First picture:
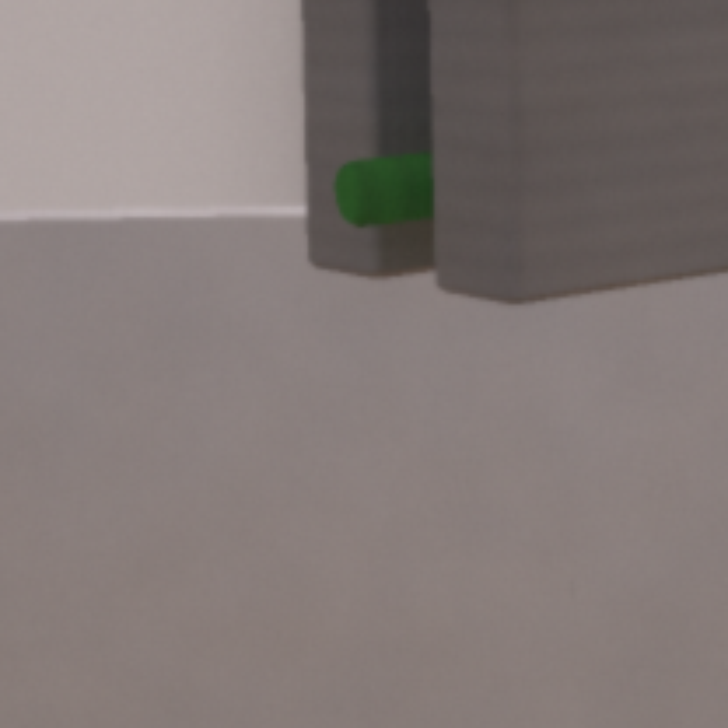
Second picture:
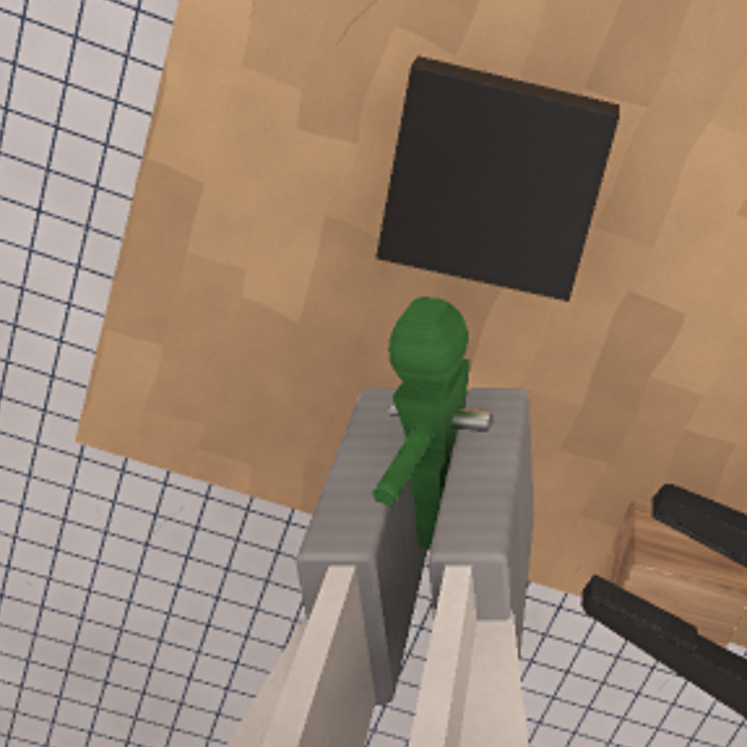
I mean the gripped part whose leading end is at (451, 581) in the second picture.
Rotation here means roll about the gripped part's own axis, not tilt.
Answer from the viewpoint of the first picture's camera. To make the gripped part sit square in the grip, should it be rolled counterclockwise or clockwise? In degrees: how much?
clockwise, 13°
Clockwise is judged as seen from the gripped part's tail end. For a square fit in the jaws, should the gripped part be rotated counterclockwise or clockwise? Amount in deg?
counterclockwise, 13°
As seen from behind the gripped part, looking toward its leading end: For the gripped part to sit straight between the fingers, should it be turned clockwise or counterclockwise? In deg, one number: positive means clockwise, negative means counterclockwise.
-13
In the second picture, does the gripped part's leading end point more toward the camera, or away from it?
away
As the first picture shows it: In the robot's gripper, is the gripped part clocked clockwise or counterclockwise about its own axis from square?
counterclockwise
